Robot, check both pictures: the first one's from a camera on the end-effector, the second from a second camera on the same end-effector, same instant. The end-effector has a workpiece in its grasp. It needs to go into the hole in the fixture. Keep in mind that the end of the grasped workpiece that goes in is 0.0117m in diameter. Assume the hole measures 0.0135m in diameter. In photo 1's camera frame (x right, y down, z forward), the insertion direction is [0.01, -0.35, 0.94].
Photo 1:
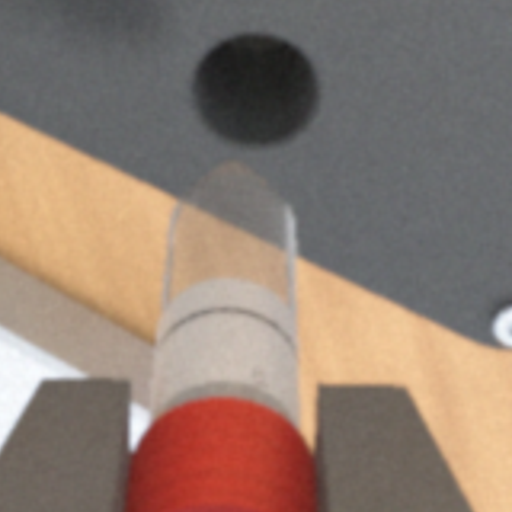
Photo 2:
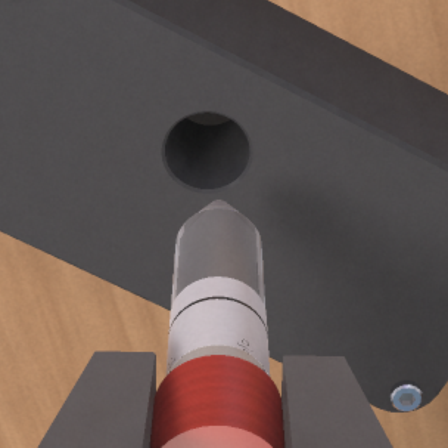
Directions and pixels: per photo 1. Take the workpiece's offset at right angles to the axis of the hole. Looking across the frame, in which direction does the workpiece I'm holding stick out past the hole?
To the left.
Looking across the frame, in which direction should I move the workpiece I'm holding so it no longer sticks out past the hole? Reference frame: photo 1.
To the right.
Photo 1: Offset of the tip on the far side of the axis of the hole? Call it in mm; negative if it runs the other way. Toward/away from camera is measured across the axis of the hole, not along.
-0.1
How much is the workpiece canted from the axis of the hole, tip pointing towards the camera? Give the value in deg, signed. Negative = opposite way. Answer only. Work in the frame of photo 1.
0
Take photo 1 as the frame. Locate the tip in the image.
[234, 172]
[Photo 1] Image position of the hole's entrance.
[254, 91]
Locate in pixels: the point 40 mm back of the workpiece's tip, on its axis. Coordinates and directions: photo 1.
[224, 437]
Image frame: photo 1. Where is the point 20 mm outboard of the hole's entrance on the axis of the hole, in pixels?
[254, 186]
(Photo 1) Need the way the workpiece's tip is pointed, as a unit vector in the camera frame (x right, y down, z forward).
[0.02, -0.36, 0.93]
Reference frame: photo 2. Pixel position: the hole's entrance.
[207, 152]
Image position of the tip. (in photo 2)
[218, 208]
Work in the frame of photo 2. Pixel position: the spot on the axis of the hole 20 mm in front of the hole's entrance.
[204, 216]
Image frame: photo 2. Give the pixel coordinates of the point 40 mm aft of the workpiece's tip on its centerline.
[217, 384]
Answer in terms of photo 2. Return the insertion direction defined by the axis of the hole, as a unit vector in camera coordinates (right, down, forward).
[0.01, -0.34, 0.94]
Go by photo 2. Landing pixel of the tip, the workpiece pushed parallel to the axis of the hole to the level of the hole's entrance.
[219, 153]
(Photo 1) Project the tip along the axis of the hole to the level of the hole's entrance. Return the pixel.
[236, 90]
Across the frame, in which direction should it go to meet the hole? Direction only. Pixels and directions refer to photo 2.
left
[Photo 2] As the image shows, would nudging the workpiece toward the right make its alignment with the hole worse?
Yes
